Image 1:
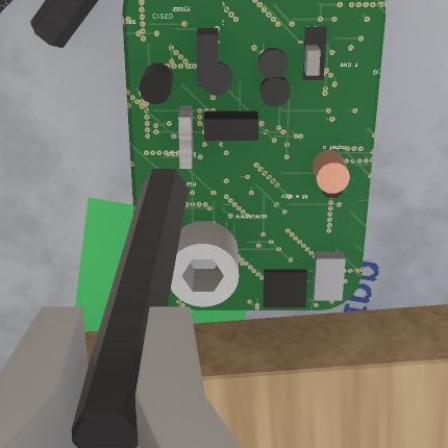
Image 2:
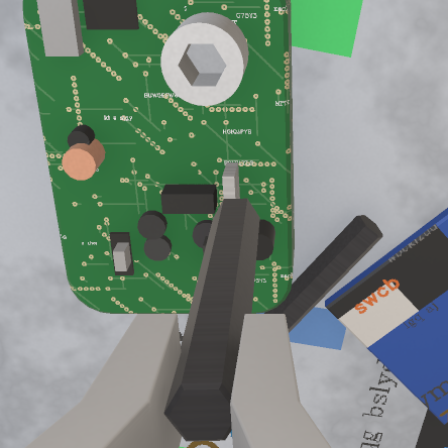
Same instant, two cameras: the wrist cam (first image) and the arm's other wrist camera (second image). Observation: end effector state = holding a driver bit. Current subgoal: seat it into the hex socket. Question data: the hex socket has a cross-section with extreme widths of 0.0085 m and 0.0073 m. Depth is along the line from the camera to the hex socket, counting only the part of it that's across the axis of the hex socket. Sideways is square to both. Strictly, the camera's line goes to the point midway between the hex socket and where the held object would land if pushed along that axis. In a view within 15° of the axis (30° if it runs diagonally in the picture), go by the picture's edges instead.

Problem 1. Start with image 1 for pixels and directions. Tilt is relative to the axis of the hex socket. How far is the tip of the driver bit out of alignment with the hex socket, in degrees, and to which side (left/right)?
2 degrees, right
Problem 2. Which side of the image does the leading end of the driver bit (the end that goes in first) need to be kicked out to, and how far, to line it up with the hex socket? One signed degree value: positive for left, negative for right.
2°
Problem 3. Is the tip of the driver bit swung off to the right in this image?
Yes.
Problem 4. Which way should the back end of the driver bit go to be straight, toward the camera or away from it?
Toward the camera, by 4°.
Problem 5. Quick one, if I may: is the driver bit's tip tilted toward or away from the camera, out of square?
Toward
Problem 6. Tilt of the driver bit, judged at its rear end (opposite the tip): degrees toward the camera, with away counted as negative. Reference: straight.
-4°
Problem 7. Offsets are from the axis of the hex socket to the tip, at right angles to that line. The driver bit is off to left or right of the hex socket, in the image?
Left
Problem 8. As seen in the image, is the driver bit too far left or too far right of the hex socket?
Too far left
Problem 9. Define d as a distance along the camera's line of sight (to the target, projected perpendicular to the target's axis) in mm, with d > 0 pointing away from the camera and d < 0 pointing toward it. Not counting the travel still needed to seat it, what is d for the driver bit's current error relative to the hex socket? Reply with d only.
-23
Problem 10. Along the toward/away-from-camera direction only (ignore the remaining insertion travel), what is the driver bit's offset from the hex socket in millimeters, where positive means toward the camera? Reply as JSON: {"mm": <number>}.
{"mm": 23}
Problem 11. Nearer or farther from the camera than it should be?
nearer
